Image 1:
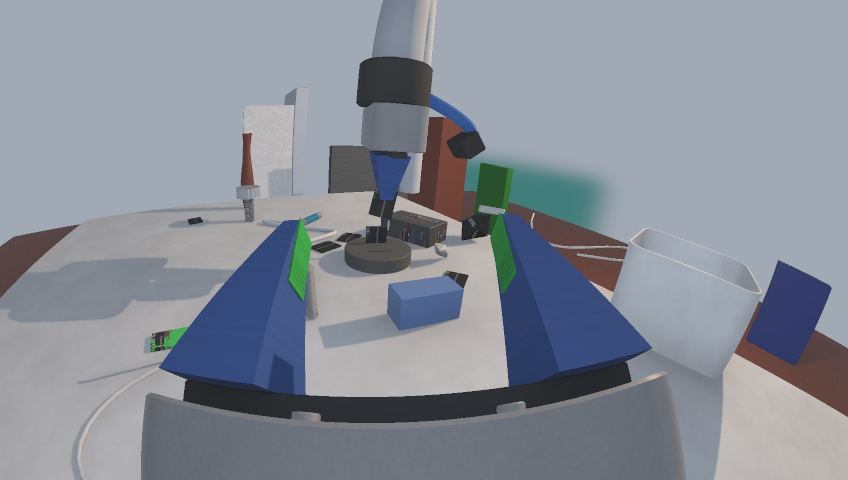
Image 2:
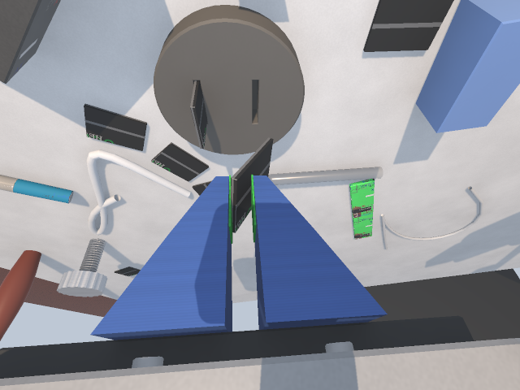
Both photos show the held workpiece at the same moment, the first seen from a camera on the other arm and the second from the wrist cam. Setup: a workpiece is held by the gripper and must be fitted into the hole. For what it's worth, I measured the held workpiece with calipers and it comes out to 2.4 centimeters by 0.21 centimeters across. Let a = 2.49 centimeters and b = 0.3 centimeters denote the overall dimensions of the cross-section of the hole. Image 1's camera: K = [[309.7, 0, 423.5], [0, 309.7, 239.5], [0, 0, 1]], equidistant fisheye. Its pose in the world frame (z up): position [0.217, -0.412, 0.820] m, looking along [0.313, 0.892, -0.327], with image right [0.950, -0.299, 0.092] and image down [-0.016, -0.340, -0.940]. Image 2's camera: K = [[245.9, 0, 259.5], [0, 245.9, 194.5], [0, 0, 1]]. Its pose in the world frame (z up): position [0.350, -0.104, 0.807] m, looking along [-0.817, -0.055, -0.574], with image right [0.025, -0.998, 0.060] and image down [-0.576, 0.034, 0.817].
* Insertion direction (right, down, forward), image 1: [-0.09, 0.94, 0.33]
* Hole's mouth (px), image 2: (255, 103)
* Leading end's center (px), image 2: (267, 163)
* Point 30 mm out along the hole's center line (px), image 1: (381, 224)
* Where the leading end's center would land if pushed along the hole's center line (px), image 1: (378, 252)
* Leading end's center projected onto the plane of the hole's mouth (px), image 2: (262, 108)
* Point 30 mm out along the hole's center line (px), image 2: (258, 145)
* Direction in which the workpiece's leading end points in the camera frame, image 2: [0.38, -0.56, 0.74]
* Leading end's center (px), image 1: (379, 217)
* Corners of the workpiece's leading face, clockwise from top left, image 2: (268, 137), (273, 138), (267, 186), (262, 185)
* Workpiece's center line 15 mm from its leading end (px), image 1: (383, 203)
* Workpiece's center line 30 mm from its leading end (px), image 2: (235, 204)
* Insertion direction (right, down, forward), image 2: [-0.06, -0.82, 0.57]
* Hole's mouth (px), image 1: (380, 251)
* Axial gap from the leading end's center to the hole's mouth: 38.6 mm
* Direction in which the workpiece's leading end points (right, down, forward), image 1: [-0.20, 0.96, -0.20]
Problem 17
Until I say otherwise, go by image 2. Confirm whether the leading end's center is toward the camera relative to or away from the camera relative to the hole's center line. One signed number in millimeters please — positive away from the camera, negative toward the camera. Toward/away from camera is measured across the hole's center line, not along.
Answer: 3.2
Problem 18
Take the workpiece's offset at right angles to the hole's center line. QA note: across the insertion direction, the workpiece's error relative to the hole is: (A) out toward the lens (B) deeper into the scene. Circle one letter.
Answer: B
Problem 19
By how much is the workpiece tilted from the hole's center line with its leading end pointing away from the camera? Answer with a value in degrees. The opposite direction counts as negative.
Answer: 20
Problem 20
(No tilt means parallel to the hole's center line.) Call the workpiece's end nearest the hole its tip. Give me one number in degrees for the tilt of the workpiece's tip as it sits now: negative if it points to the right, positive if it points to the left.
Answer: -24°
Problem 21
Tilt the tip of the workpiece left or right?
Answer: Left
